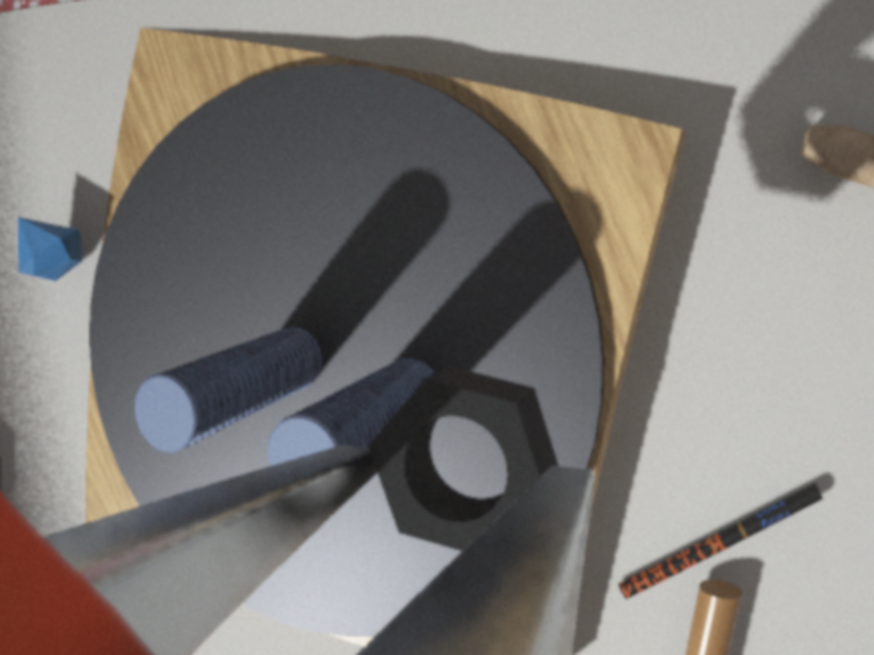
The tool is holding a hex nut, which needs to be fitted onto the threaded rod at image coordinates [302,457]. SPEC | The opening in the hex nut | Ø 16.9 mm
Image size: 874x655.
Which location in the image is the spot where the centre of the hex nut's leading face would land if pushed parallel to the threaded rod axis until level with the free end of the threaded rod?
[484, 443]
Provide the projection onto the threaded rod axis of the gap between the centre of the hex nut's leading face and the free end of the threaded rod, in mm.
3.9 mm
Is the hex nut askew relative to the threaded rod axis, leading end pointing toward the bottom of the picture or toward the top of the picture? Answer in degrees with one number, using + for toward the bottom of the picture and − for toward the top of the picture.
2
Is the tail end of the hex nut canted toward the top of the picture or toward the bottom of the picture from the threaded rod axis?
up
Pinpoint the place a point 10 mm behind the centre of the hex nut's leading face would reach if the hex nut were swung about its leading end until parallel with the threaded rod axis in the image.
[460, 466]
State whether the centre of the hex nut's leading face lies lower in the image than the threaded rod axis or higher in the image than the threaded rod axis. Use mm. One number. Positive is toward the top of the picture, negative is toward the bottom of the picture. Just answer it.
2.7
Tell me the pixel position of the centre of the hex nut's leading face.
[477, 449]
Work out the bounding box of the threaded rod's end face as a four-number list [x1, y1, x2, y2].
[268, 419, 337, 495]
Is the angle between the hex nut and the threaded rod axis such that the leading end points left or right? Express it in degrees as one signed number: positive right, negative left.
-1
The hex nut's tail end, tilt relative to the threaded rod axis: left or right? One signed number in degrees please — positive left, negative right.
-1
